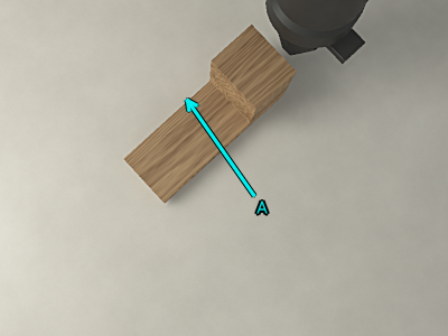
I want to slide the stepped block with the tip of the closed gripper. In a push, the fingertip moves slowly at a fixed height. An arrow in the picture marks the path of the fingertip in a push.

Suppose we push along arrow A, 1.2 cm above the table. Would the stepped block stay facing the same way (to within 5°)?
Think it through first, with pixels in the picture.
The push goes from [253, 195] to [187, 100].
In the picture, it goes mostly up.
The center of mass is at [226, 102]. Projected to the push's height, it's at [225, 106].
The push's line passes left of the center of mass.
Pushing up, left of the center of mass, turns it clockwise.
Answer: No.
